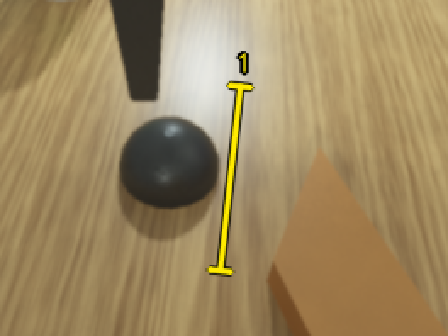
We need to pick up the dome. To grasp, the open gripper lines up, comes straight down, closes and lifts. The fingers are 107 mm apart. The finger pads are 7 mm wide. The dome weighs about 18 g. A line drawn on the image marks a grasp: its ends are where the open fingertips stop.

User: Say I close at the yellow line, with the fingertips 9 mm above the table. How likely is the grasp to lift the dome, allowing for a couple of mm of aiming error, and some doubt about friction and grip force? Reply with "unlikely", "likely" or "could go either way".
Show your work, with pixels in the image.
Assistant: Open fingertips: [220, 270] and [240, 86]
Way in: clear.
Between the pads: nothing. They close 4 mm to the side of it.
Answer: unlikely
